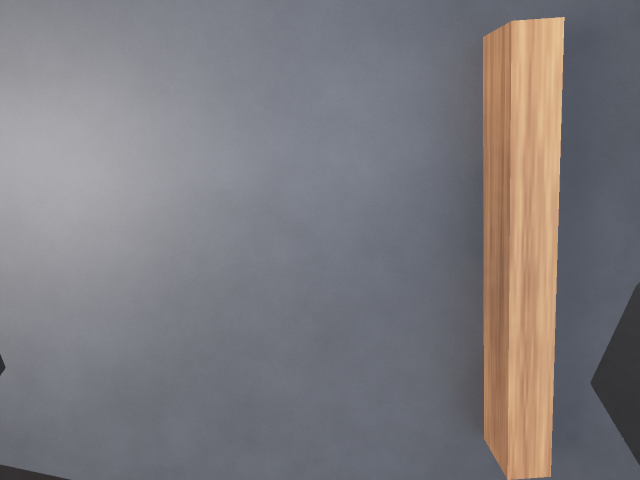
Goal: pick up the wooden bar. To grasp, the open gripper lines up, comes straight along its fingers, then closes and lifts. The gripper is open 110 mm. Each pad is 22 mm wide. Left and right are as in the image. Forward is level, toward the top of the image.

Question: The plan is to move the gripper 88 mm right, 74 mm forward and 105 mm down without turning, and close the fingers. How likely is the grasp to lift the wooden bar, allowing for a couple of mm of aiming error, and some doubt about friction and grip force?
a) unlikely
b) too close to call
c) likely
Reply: b

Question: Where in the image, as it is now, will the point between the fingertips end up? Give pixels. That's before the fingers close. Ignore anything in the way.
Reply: (555, 18)

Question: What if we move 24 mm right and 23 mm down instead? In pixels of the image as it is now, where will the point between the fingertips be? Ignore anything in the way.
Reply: (413, 286)

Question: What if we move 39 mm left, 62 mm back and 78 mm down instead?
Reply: (199, 408)
